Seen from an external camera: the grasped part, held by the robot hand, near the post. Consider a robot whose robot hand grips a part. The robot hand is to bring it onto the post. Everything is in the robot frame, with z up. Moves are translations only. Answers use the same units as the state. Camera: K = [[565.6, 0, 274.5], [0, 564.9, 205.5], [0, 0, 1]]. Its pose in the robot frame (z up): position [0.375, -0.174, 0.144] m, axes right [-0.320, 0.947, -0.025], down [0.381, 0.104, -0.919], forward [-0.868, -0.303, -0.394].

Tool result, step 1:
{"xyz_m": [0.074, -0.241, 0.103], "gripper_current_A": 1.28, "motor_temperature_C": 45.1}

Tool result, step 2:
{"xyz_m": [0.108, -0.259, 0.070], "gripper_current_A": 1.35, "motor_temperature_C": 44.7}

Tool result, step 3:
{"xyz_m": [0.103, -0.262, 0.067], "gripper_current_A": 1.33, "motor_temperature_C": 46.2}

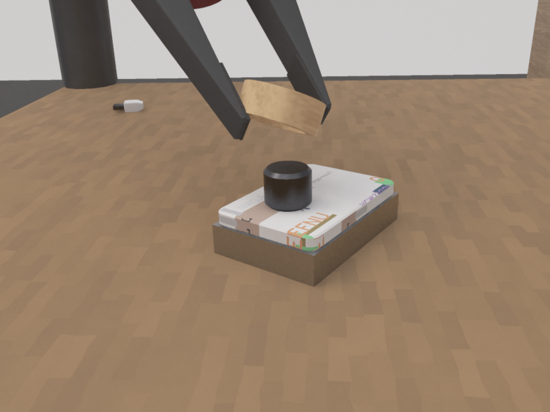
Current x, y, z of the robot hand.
[0.103, -0.262, 0.067]
